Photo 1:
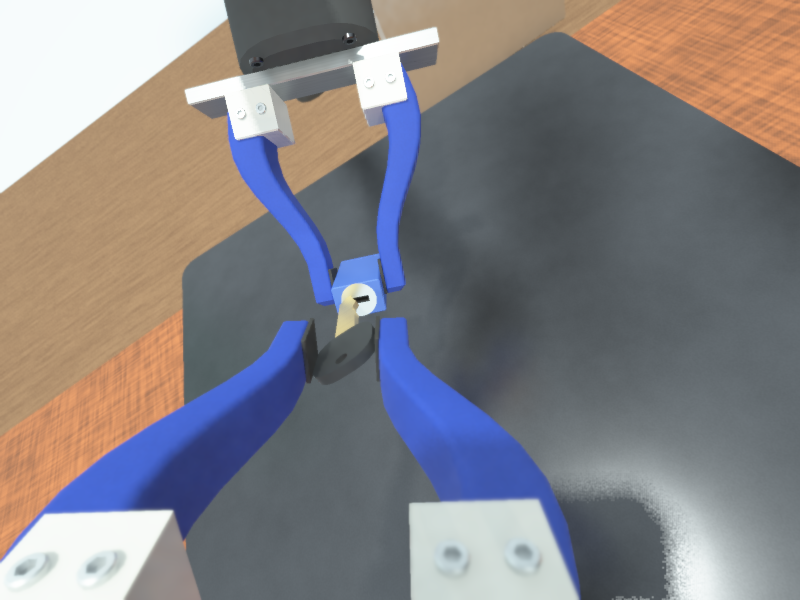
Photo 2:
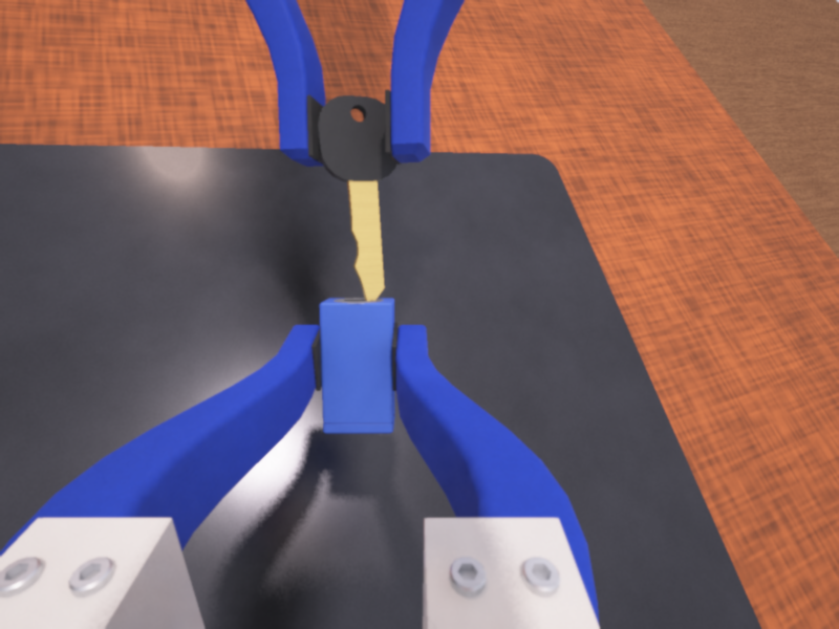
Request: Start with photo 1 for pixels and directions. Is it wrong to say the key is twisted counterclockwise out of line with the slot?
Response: No

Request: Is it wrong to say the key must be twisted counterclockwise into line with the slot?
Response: Yes

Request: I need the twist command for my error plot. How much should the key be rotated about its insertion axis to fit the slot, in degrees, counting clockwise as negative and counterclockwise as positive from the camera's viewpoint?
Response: -21°

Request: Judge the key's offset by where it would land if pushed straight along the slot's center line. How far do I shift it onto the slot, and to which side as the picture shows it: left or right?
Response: 3.5 mm to the right

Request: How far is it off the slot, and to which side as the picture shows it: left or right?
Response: 3.5 mm to the left

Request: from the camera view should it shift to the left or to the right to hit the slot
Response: to the right

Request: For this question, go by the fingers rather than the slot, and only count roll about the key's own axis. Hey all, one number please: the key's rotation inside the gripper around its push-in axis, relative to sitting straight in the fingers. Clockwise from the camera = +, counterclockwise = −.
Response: -32°

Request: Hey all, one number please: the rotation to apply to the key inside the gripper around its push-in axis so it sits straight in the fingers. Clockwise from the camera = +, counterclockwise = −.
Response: 32°

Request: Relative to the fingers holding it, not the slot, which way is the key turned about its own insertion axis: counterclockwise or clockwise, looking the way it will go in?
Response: Counterclockwise

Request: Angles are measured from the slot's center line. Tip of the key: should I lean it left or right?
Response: Right.
